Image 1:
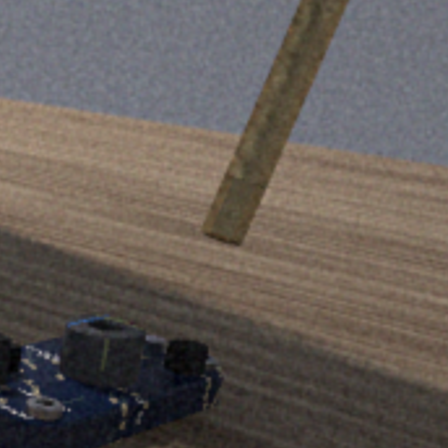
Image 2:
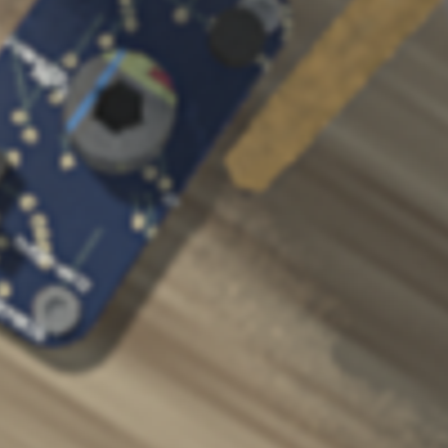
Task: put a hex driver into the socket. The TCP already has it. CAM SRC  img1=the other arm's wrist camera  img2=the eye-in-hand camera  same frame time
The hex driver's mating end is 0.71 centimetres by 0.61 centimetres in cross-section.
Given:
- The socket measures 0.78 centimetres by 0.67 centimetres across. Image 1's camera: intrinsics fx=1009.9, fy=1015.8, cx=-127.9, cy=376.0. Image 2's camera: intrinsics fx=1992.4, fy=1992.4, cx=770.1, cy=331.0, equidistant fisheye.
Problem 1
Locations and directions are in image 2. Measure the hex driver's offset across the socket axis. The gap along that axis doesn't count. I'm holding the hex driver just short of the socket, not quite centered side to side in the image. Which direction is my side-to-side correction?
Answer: Leftward.

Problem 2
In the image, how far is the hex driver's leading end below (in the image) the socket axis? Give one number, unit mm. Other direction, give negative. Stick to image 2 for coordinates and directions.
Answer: 10.7

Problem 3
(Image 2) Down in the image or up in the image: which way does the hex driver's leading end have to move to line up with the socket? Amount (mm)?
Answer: up, 10.7 mm

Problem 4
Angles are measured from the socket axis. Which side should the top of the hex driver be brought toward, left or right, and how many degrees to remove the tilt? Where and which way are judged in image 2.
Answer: Left, 13°

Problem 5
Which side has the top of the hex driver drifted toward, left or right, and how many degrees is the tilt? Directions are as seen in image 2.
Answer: Right, 13°

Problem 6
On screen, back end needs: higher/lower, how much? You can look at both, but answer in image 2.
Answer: Lower, 14°

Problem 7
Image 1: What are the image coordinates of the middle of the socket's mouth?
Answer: [106, 325]

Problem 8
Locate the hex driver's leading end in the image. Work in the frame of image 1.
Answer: [220, 239]

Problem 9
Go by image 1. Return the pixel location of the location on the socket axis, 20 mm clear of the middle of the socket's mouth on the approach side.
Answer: [124, 220]

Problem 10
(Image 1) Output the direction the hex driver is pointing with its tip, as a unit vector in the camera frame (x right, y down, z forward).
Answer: [-0.37, 0.92, 0.14]

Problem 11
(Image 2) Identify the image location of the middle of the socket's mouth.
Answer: [119, 106]

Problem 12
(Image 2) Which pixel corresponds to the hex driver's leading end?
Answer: [250, 166]

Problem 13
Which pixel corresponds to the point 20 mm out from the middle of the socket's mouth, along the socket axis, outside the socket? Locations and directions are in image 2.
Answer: [125, 77]

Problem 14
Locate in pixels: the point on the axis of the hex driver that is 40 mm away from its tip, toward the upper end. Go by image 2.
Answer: [371, 28]

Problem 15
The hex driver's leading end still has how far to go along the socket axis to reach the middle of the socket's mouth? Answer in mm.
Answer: 20.6 mm

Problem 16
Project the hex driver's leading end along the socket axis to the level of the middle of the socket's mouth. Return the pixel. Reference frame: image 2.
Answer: [235, 189]

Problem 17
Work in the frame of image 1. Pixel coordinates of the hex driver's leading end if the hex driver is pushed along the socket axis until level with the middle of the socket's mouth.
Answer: [196, 355]
